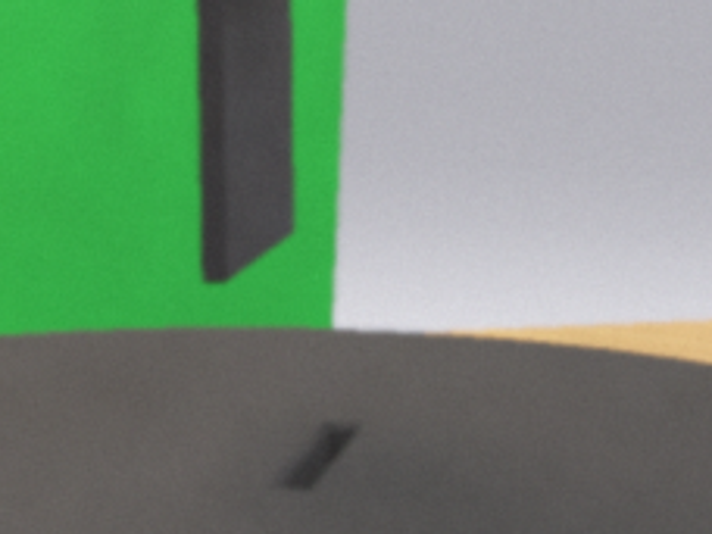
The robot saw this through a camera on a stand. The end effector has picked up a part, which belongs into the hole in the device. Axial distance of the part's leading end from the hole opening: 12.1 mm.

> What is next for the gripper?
Roll the part 2° counterclockwise, as seen from its rear end. Shift the part 5.6 mm right and 18.0 mm towards the camera. Then slide it straight in.

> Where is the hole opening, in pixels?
(317, 454)

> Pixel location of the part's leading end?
(249, 258)

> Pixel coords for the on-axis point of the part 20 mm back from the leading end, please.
(246, 4)

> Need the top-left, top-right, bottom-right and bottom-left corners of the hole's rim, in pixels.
(328, 423), (358, 424), (305, 488), (273, 487)

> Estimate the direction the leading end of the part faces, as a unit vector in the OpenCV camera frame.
[0.04, 0.96, 0.29]

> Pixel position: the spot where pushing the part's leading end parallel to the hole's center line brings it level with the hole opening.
(246, 407)
